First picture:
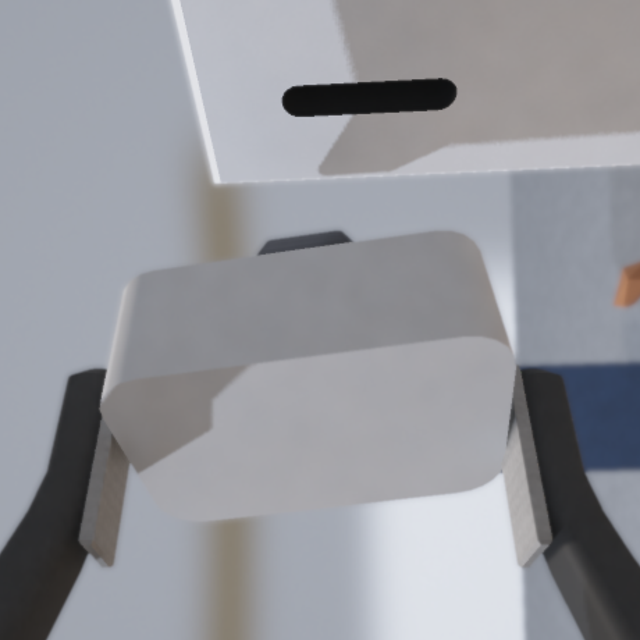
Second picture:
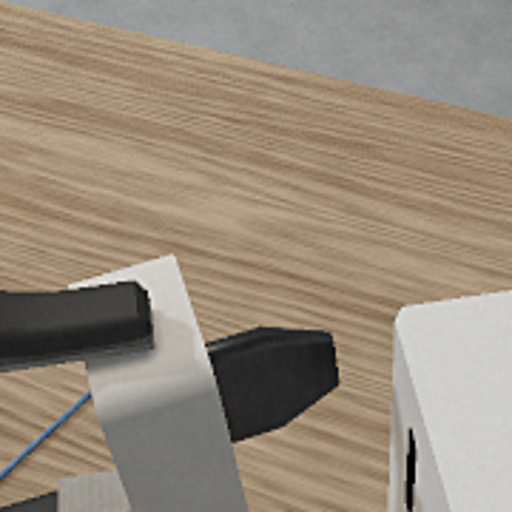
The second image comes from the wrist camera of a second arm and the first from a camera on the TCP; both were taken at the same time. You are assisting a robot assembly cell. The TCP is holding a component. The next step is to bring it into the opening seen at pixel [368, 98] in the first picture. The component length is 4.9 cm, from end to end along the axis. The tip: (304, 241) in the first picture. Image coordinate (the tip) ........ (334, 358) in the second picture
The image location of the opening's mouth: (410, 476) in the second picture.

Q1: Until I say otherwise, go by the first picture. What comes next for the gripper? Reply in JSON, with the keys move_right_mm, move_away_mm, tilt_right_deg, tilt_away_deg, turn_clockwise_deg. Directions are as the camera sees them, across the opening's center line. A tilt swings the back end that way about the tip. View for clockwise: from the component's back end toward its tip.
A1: {"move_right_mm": 12.6, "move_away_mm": -23.6, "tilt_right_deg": -3, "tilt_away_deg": 8, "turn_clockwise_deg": 4}
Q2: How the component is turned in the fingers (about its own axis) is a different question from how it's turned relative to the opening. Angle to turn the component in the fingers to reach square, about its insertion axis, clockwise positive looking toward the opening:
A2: +8°
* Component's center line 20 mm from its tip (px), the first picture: (309, 310)
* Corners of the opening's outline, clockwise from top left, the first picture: (281, 86), (457, 77), (453, 109), (285, 117)
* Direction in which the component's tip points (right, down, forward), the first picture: [-0.05, -0.76, 0.65]
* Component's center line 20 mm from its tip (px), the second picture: (246, 386)
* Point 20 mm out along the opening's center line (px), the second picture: (316, 491)
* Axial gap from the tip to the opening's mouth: 11.5 mm
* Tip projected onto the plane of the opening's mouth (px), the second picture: (387, 350)
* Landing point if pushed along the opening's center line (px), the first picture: (305, 200)
